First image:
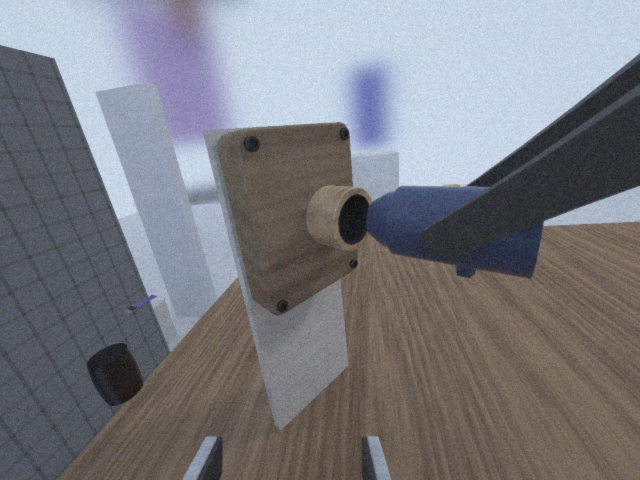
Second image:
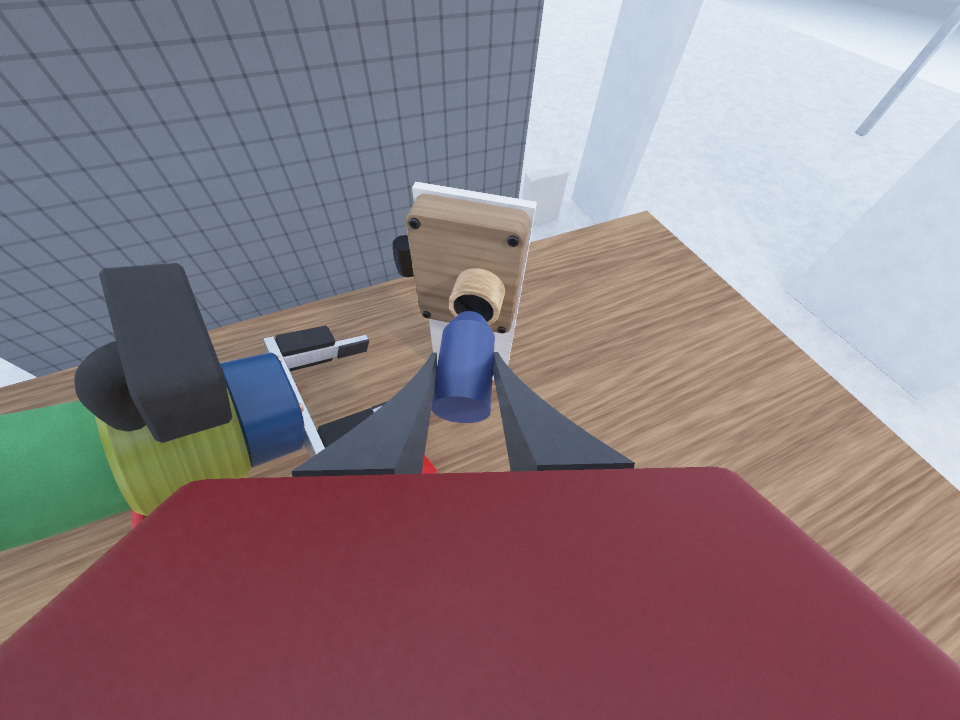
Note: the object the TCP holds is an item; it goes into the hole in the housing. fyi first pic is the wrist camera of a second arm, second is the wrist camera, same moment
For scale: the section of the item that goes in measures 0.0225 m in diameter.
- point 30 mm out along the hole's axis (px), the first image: (420, 231)
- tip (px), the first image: (374, 218)
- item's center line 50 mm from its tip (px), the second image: (461, 405)
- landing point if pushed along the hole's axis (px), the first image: (356, 215)
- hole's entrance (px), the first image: (355, 219)
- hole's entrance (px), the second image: (473, 309)
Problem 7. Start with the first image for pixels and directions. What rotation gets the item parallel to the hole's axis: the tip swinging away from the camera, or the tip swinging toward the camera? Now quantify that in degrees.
away, 9 degrees
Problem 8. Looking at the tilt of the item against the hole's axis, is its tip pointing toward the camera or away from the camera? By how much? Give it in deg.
toward, 9 degrees
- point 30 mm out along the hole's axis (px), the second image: (459, 352)
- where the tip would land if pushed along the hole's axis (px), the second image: (474, 307)
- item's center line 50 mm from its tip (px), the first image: (526, 232)
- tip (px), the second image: (470, 320)
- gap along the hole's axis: 9.7 mm
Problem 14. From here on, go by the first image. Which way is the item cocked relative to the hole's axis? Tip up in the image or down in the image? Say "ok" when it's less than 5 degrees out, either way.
ok
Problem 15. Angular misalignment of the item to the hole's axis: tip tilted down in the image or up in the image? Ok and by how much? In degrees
down, 3 degrees
